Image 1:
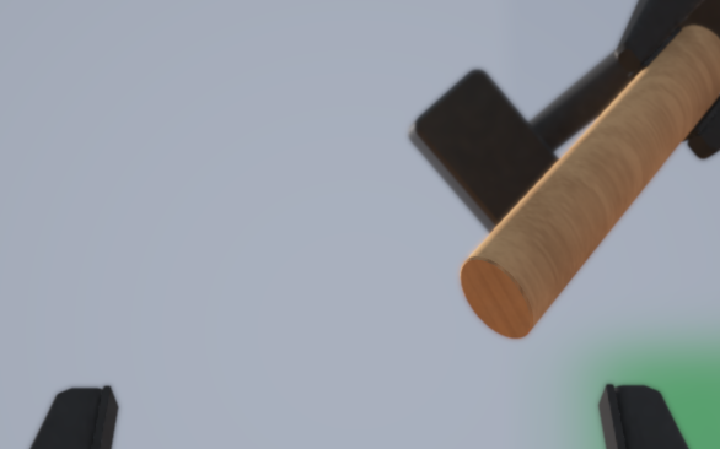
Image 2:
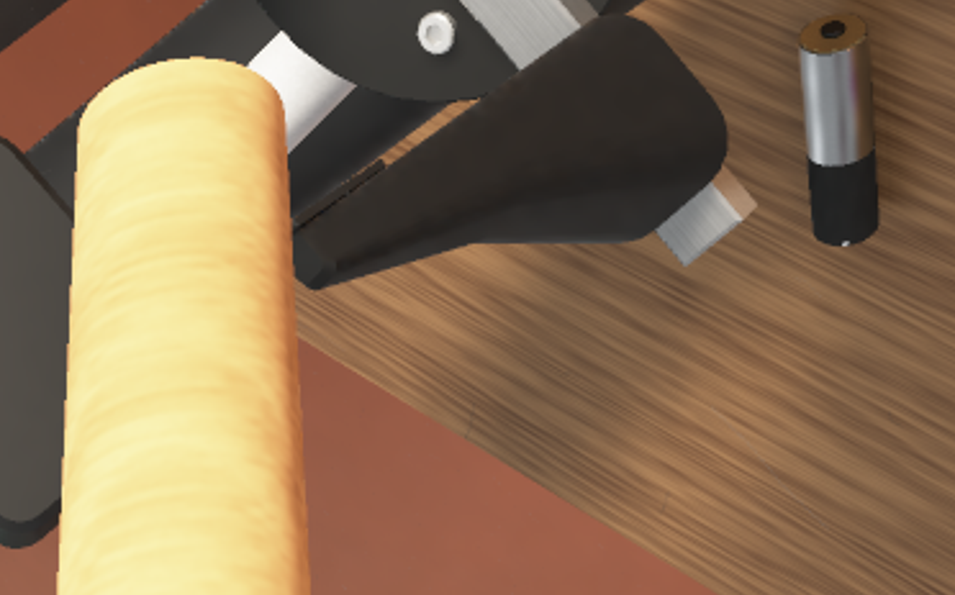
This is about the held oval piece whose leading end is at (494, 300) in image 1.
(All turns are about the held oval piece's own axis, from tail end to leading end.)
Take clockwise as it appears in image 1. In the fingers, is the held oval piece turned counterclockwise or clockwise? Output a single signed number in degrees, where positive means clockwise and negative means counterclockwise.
+15.0

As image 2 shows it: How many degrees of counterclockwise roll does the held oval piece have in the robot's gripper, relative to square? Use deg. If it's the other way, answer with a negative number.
+15.0

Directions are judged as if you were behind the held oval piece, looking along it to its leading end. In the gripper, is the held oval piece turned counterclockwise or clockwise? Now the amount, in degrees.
Counterclockwise, 15.0°

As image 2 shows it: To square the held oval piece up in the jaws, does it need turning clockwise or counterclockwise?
Clockwise
